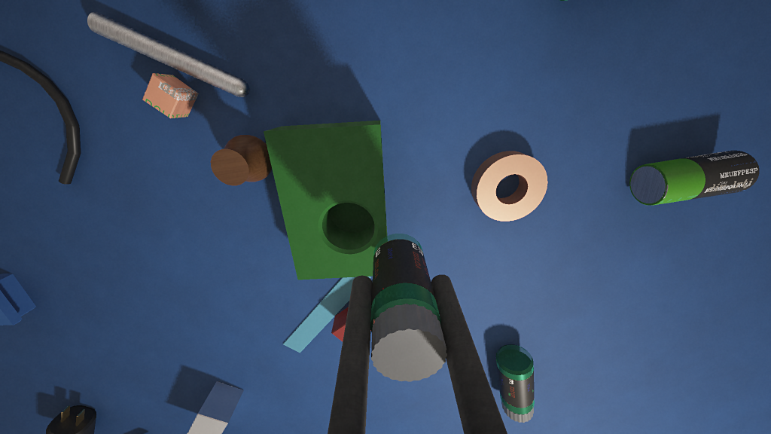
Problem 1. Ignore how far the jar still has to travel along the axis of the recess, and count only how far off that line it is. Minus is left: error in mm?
31 mm
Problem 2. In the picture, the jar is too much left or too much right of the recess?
Too much right
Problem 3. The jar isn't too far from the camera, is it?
Yes, it is.
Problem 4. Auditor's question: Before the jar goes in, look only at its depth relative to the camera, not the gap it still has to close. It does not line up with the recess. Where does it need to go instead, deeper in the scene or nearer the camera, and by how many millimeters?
Nearer the camera, 9 mm
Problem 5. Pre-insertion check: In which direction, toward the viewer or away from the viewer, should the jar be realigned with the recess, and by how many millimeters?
Toward the viewer, 9 mm
